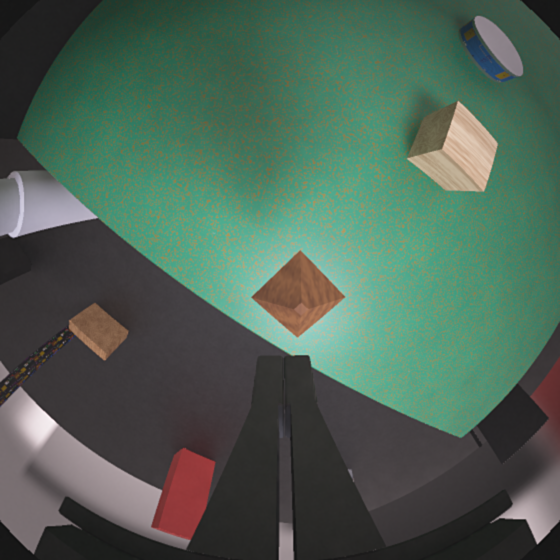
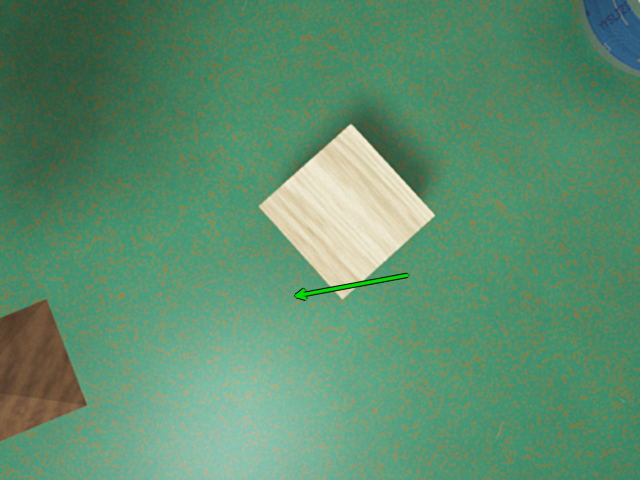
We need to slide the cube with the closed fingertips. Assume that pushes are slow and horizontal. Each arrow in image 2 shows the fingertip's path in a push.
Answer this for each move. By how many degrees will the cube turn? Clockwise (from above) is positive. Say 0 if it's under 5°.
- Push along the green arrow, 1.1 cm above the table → 28
